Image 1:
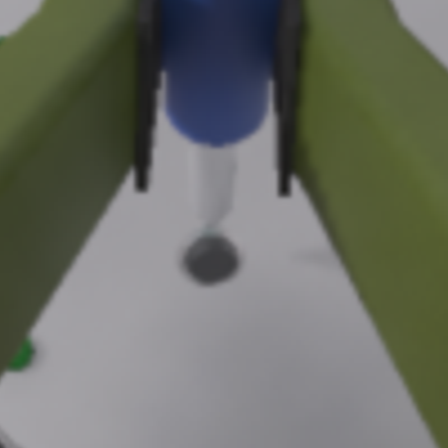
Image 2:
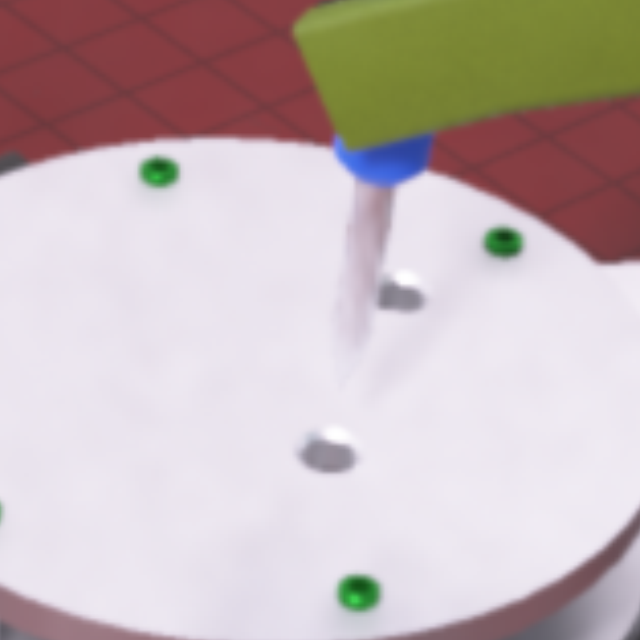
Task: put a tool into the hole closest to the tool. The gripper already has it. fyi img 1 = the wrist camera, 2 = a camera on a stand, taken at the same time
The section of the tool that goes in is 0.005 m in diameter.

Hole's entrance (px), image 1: (210, 255)
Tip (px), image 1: (211, 227)
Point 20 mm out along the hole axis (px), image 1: (192, 180)
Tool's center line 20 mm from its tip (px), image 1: (214, 150)
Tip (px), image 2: (340, 388)
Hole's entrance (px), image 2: (329, 451)
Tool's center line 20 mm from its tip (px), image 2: (366, 241)
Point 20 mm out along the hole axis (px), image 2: (341, 313)
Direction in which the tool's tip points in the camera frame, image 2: [-0.18, 0.87, 0.45]
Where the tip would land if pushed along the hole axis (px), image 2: (335, 447)
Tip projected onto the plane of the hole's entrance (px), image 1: (218, 258)
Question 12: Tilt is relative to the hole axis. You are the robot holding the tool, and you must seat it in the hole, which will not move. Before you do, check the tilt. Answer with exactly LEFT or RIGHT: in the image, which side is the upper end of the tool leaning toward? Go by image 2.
RIGHT
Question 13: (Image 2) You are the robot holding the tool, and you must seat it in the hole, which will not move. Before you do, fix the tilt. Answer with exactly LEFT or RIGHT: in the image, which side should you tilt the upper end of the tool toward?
LEFT
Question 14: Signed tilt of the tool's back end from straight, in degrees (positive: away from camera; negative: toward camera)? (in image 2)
+6°
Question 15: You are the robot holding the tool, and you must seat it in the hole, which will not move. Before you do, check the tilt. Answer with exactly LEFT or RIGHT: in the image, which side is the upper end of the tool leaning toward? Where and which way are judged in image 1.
RIGHT
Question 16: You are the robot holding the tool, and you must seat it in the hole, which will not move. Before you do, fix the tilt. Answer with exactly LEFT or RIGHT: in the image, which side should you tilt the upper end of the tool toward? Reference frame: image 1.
LEFT
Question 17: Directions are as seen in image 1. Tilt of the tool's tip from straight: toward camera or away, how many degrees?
Away, 3°
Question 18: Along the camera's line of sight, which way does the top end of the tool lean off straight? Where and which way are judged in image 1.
Toward the camera
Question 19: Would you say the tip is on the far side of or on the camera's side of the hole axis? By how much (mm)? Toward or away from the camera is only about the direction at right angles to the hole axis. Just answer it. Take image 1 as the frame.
1 mm to the camera's side
